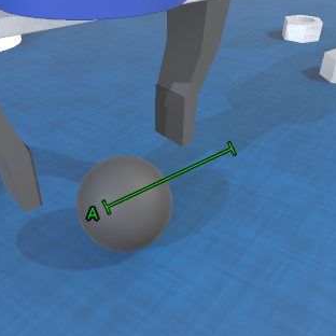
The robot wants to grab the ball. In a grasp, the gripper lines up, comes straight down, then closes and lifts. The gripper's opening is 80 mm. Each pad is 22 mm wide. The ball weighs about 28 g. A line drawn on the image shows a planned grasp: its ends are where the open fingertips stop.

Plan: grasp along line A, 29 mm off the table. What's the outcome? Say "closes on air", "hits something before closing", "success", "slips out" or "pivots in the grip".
hits something before closing
